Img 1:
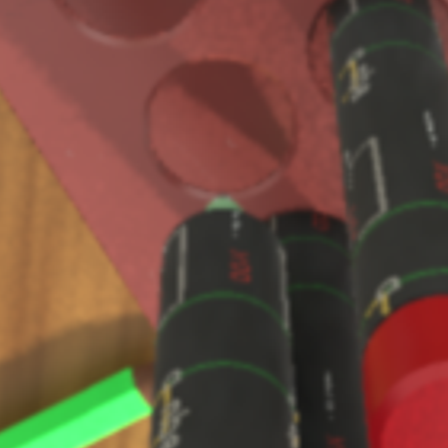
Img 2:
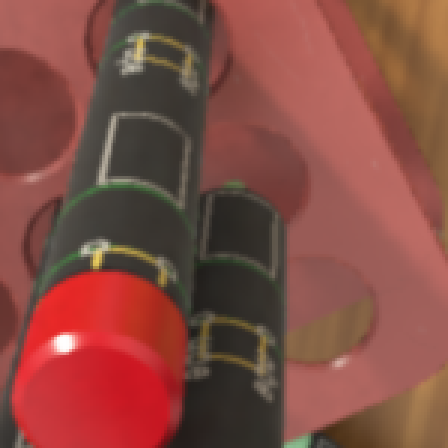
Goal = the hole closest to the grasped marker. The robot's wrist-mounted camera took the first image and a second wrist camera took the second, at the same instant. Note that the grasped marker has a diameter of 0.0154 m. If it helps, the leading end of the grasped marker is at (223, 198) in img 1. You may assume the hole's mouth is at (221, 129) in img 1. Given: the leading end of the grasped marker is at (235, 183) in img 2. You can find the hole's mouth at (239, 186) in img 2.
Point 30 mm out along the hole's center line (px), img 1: (215, 222)
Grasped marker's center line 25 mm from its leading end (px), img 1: (223, 286)
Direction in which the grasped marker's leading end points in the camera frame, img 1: [-0.13, -0.50, 0.86]
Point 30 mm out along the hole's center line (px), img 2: (236, 277)
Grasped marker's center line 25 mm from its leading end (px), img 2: (228, 258)
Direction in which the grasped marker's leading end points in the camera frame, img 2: [-0.07, -0.45, 0.89]
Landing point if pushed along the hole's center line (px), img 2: (236, 153)
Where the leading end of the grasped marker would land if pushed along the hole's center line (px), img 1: (224, 165)
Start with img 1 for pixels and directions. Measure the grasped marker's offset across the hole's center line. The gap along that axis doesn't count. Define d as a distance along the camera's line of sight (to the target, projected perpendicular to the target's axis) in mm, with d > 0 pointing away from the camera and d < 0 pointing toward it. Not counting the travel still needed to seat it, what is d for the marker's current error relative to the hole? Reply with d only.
5
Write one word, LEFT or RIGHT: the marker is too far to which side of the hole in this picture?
RIGHT
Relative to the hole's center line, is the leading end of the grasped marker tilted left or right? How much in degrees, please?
Left, 1 degree
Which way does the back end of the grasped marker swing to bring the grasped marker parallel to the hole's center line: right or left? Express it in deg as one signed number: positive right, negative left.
-1
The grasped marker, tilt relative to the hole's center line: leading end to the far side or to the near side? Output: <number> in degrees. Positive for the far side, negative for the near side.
-1
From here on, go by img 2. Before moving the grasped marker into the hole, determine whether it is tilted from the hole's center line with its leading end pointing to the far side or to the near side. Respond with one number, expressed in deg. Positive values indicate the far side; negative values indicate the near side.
1
